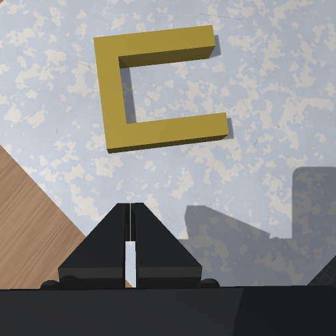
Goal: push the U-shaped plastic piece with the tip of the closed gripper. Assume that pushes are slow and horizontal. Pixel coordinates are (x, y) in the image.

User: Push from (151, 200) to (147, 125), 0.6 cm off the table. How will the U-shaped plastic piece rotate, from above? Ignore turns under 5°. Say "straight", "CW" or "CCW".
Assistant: straight

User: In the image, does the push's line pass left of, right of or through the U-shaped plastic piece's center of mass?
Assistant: Through it

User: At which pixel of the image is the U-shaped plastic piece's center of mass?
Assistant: (148, 91)
